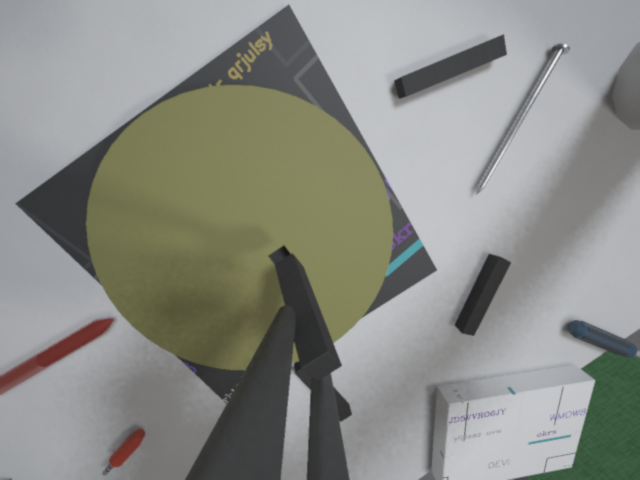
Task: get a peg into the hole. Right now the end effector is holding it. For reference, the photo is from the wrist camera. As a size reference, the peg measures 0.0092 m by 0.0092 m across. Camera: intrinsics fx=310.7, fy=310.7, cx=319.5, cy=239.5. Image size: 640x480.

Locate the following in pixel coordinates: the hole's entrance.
(281, 258)

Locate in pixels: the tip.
(289, 265)

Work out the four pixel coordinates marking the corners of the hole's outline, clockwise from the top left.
(267, 256), (284, 244), (295, 260), (279, 271)

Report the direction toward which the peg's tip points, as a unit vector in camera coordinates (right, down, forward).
[-0.26, -0.50, 0.83]

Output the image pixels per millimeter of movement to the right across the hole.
2.0

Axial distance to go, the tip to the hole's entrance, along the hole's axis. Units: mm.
24 mm

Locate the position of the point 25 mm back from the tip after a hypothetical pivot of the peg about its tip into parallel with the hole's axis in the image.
(291, 292)

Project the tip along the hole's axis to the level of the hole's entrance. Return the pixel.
(287, 246)

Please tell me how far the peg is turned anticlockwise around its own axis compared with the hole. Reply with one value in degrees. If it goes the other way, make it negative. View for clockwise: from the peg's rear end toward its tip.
-1

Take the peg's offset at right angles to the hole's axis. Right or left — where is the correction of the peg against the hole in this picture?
Left

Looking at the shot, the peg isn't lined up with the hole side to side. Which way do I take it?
Left

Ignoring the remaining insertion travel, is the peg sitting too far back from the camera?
No.

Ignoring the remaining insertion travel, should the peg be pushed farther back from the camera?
Yes.

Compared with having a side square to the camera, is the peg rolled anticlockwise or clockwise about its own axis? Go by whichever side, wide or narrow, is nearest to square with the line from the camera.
anticlockwise

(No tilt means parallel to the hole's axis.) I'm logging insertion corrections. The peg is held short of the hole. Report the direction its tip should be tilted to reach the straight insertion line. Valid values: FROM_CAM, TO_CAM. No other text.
FROM_CAM

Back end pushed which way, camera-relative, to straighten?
Toward the camera.

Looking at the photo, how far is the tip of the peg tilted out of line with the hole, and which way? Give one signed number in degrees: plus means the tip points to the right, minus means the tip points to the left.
-8°

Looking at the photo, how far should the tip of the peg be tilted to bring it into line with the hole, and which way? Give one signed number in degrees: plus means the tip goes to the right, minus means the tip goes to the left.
8°
